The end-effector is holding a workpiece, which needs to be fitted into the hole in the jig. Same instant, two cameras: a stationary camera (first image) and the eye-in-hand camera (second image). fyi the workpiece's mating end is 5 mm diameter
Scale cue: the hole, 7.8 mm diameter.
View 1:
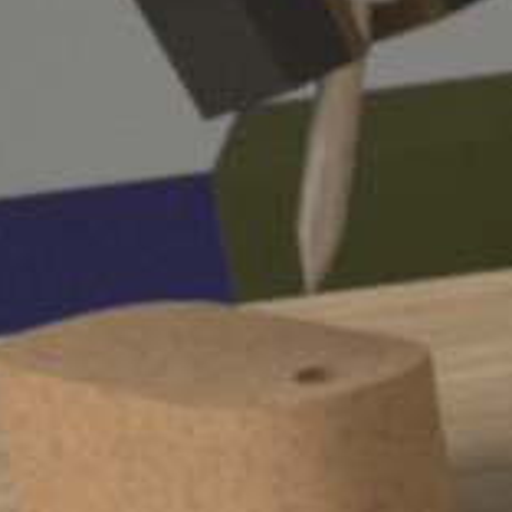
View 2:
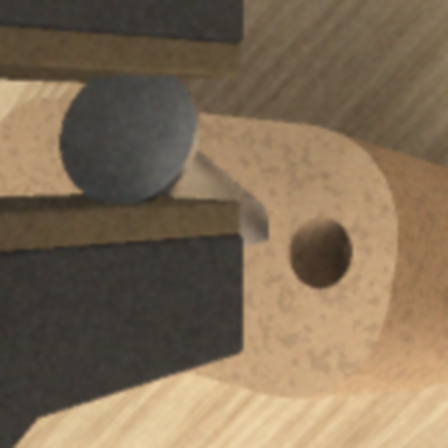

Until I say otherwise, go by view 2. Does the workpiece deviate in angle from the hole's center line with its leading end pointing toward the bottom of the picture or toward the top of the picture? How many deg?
down, 9.9°
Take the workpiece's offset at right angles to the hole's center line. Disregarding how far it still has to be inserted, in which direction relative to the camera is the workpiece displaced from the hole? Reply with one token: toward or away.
away
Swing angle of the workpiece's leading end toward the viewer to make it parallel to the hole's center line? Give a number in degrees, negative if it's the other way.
14.2
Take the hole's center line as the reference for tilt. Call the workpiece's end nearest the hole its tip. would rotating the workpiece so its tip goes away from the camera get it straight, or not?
no
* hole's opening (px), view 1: (328, 372)
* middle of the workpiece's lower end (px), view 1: (311, 295)
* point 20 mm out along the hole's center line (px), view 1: (297, 196)
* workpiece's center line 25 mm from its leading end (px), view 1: (340, 76)
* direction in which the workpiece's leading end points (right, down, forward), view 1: [-0.19, 0.91, 0.36]
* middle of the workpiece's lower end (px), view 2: (265, 238)
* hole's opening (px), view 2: (320, 252)
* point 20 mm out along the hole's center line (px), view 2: (213, 238)
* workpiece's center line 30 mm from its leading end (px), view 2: (155, 154)
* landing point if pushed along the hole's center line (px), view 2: (308, 244)
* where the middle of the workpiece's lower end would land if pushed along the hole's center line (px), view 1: (324, 369)
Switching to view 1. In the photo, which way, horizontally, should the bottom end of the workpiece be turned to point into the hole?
Right
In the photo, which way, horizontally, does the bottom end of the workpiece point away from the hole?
Left
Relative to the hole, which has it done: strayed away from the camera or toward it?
away
